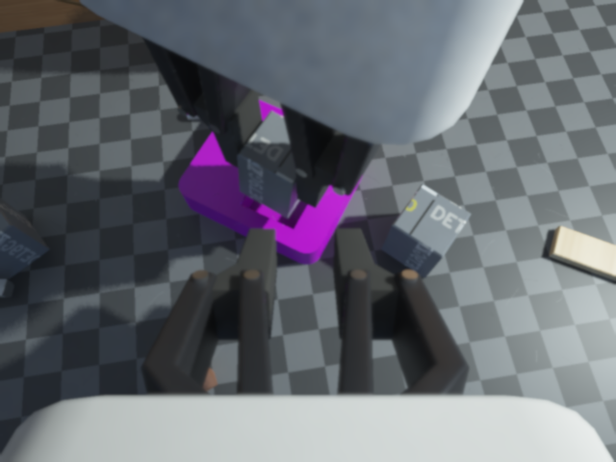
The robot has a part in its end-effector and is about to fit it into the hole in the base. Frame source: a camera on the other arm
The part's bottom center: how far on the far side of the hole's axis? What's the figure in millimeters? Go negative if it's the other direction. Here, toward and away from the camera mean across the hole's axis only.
-1.4
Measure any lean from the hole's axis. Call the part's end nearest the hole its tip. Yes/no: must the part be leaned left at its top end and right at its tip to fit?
yes
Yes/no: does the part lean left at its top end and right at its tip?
no
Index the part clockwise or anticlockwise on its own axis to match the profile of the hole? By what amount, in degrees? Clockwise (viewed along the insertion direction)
3° anticlockwise
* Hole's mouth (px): [280, 192]
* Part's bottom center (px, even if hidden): [278, 184]
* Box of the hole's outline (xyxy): [241, 158, 320, 229]
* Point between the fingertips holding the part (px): [280, 167]
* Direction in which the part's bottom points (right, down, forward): [-0.10, 0.37, 0.92]
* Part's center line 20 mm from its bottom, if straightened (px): [275, 163]
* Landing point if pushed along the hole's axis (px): [279, 195]
